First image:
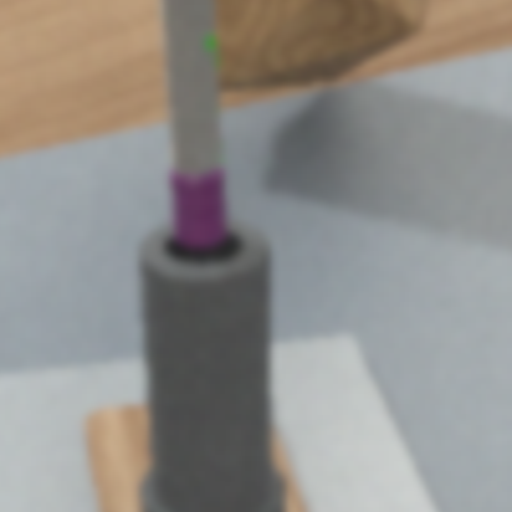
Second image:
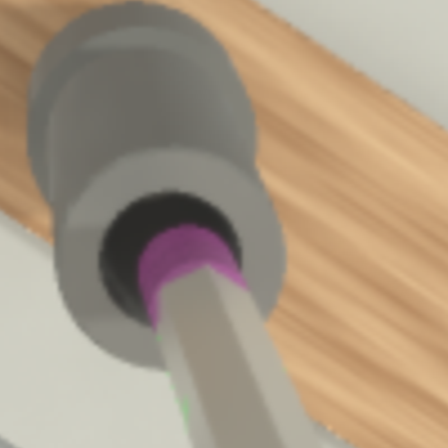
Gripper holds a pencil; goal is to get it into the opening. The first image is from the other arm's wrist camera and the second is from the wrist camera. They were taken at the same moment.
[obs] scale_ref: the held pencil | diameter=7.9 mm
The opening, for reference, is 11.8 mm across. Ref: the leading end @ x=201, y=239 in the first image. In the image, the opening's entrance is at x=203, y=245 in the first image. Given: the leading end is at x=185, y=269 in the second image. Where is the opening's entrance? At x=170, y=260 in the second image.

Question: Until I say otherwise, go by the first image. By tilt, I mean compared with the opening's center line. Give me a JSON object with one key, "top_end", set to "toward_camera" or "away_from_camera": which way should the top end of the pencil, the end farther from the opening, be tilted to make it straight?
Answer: {"top_end": "toward_camera"}

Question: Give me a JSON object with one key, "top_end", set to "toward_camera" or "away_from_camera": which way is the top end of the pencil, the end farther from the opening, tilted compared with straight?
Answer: {"top_end": "away_from_camera"}

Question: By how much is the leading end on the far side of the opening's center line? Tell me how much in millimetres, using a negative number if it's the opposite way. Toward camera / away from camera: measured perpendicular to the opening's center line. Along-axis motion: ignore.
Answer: +1.3

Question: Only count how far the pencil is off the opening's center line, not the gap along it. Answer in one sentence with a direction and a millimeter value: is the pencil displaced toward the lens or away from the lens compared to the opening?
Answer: It is displaced 1.3 mm away from the lens.

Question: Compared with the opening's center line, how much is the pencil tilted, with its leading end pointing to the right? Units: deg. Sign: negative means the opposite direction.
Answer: +1.4

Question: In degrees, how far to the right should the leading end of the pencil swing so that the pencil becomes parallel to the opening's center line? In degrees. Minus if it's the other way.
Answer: -1.4
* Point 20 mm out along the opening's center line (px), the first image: x=199, y=117
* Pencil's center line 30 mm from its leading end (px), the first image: x=188, y=42
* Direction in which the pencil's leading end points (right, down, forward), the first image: [0.12, 0.87, 0.48]
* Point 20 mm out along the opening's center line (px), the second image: x=188, y=337
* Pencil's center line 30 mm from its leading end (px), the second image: x=234, y=395
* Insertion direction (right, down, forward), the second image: [0.04, -0.13, 0.99]
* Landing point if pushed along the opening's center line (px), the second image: x=185, y=268
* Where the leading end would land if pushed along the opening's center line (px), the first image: x=201, y=241
